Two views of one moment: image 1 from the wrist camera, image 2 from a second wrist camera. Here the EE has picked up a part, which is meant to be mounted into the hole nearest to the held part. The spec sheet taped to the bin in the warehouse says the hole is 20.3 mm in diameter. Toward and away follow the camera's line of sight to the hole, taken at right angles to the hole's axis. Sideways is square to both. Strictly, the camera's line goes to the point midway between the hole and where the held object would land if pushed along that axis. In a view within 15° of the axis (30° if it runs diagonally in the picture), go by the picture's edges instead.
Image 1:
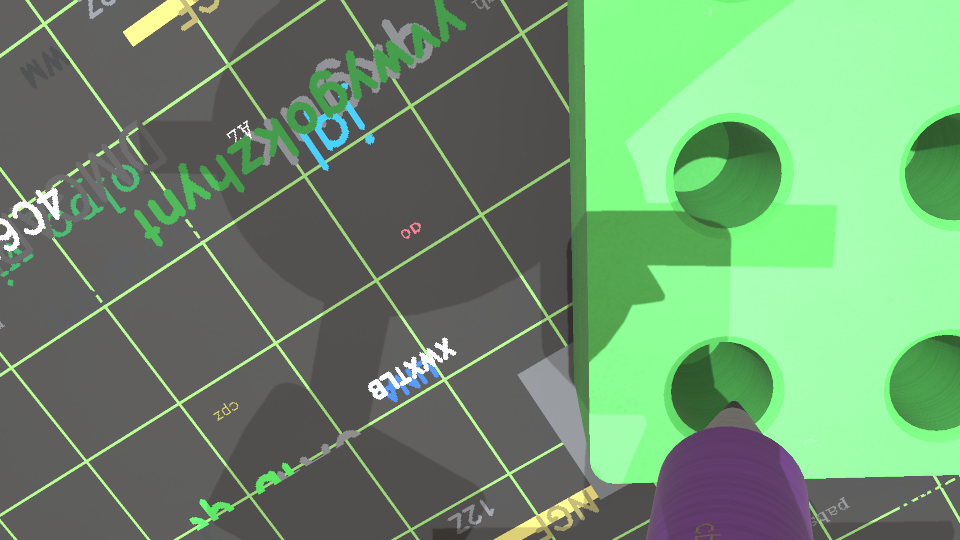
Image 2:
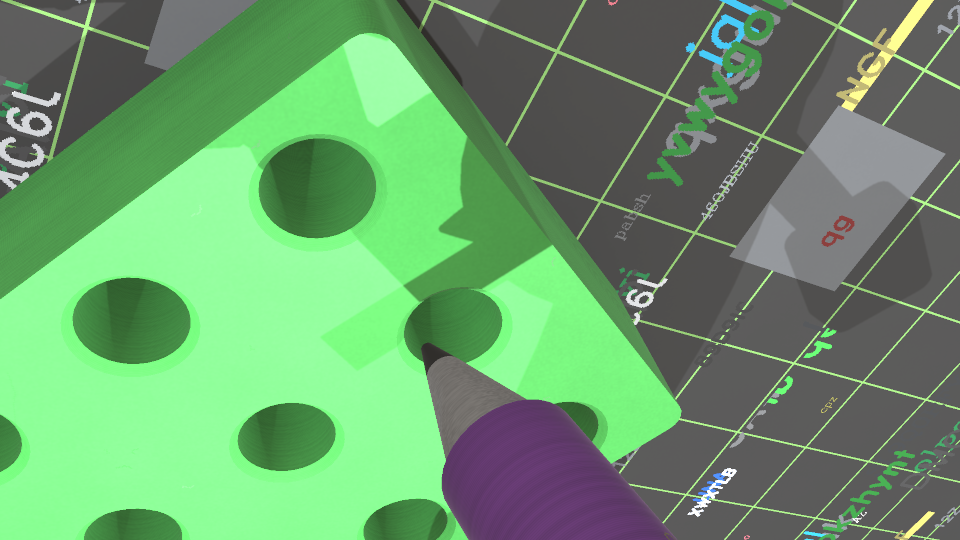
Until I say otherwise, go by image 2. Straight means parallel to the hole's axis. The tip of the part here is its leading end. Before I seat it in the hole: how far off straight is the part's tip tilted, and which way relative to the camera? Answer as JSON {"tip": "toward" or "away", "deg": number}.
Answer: {"tip": "away", "deg": 7}
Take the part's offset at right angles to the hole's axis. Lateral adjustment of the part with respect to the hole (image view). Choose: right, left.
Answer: Left
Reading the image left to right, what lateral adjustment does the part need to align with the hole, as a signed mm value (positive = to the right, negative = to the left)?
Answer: -11.8 mm
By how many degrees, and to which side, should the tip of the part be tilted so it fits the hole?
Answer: 12° to the right
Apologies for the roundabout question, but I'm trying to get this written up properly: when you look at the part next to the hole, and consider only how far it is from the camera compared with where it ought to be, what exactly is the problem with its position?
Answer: It's too far from the camera
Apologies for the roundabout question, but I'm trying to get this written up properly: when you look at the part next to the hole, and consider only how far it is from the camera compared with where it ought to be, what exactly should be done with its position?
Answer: Move it closer to the camera
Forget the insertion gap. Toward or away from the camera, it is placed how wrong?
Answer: Too far away from the camera
